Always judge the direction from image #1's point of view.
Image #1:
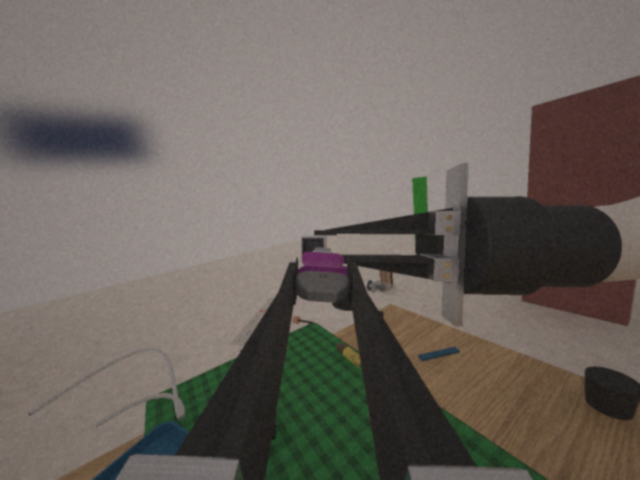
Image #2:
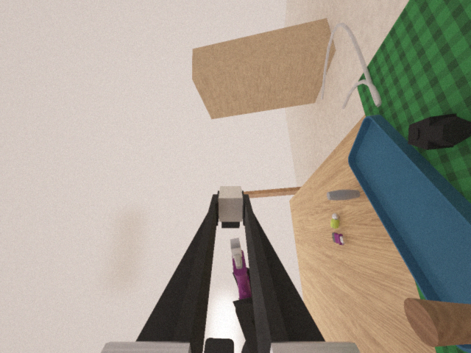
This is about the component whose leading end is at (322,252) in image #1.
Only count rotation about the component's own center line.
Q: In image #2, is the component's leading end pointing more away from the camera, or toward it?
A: Toward
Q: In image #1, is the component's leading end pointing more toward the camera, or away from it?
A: Away
